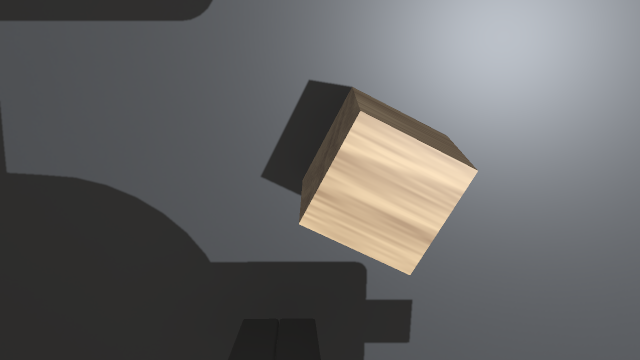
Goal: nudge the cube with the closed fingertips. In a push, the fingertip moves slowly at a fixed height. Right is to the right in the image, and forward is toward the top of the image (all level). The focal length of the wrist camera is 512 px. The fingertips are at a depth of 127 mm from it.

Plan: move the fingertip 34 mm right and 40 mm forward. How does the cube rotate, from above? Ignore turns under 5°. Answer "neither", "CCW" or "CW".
CCW
